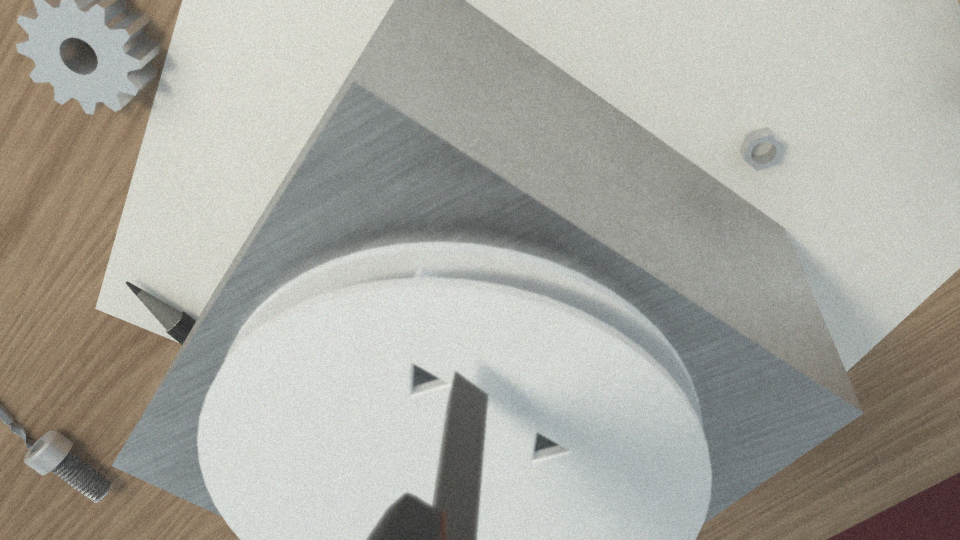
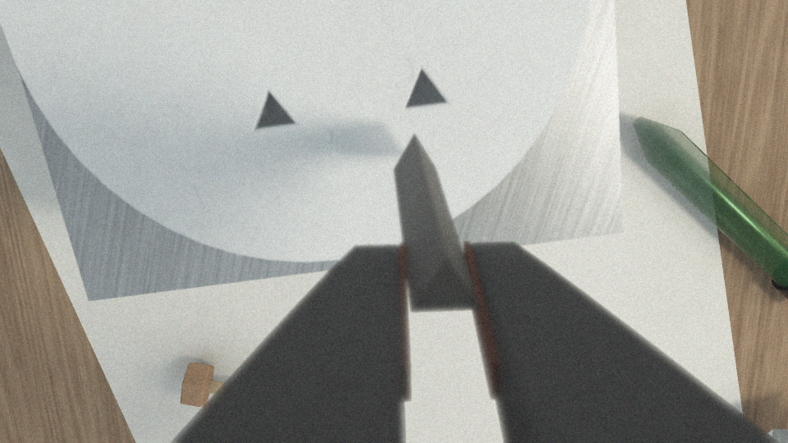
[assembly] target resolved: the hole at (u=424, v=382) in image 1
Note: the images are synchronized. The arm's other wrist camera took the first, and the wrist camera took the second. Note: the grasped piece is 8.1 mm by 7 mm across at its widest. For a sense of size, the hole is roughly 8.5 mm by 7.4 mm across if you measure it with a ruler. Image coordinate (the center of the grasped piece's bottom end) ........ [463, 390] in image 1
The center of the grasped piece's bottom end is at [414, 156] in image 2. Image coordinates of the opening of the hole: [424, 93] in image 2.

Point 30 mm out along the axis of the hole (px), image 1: [399, 504]
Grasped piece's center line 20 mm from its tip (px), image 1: [454, 467]
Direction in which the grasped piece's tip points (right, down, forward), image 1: [0.06, -0.50, 0.86]
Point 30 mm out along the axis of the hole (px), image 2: [431, 116]
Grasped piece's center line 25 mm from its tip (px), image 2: [425, 203]
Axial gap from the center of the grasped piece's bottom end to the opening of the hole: 8.5 mm
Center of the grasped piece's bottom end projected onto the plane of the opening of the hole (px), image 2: [413, 148]
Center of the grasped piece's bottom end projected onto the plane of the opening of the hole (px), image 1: [467, 359]

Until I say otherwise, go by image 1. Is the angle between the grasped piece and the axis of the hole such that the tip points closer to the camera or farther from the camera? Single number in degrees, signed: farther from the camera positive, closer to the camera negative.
5

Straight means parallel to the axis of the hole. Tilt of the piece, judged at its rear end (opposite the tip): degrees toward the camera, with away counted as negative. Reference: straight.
5°

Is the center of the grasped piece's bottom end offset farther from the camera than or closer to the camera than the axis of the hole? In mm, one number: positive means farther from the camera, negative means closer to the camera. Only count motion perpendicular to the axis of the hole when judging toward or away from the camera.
-7.8

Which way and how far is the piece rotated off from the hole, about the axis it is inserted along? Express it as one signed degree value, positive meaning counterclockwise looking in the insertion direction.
-7°

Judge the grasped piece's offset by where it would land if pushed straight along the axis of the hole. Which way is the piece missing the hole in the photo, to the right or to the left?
It's missing it to the right.

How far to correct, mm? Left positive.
7.7 mm

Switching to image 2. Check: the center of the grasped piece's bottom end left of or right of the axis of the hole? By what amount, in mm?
2.0 mm left
